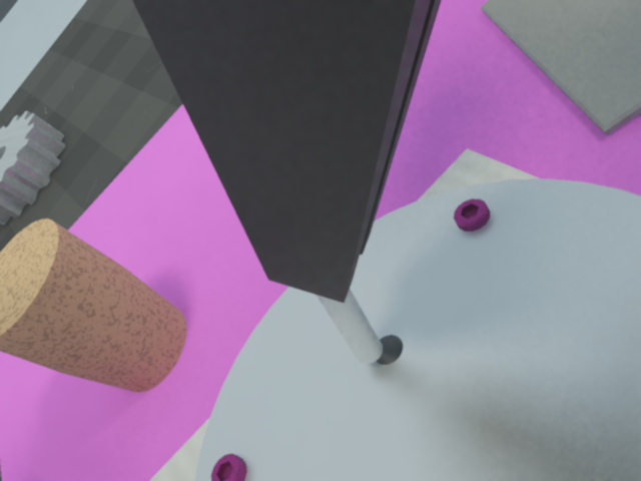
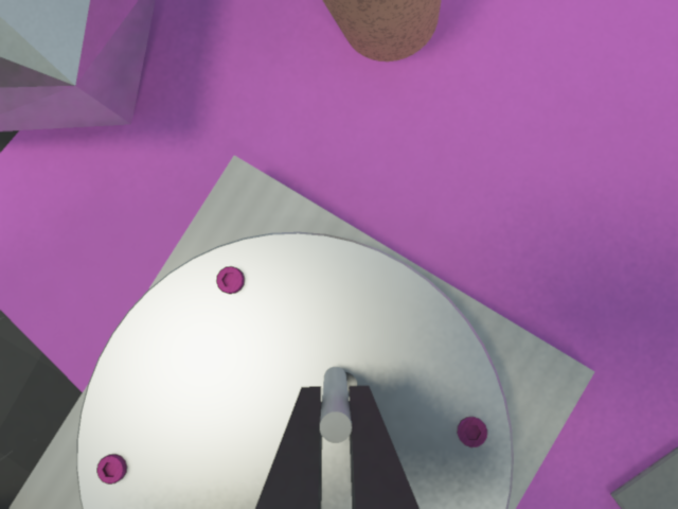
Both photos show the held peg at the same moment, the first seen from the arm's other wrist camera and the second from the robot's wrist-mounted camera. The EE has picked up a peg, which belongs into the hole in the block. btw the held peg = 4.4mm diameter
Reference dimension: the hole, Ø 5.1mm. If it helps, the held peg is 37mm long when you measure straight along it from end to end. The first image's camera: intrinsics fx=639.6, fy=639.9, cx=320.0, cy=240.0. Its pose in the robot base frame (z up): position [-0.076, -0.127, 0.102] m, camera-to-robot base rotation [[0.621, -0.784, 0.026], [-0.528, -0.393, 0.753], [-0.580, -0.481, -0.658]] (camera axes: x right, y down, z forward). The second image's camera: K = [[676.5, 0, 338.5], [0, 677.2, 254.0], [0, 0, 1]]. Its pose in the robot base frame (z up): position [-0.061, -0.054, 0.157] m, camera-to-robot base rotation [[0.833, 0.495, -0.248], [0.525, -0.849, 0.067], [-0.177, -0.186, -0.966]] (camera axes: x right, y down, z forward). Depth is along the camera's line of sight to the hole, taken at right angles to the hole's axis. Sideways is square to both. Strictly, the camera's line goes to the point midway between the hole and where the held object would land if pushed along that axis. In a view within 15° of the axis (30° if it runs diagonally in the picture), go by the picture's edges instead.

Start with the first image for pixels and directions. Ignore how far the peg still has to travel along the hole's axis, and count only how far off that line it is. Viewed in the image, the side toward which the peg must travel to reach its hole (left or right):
Right
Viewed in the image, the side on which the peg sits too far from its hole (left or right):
Left
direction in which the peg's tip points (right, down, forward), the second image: [-0.01, 0.00, 1.00]
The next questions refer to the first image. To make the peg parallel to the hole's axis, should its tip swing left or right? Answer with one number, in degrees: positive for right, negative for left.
7.5
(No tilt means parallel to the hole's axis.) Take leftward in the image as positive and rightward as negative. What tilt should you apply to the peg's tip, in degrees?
-7.5°
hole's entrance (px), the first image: (387, 349)
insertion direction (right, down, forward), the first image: [0.49, 0.58, 0.65]
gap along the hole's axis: 2.5 mm
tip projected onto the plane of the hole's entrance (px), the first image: (376, 358)
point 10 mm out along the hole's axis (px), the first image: (357, 316)
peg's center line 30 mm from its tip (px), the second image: (335, 414)
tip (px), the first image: (368, 350)
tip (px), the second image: (334, 377)
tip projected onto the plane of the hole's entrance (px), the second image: (335, 376)
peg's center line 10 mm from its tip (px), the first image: (346, 313)
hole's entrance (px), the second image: (344, 384)
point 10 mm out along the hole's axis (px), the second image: (340, 388)
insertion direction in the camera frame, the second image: [0.07, 0.12, 0.99]
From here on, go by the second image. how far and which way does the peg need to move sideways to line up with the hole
1.6 mm right
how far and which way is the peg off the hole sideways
1.6 mm left
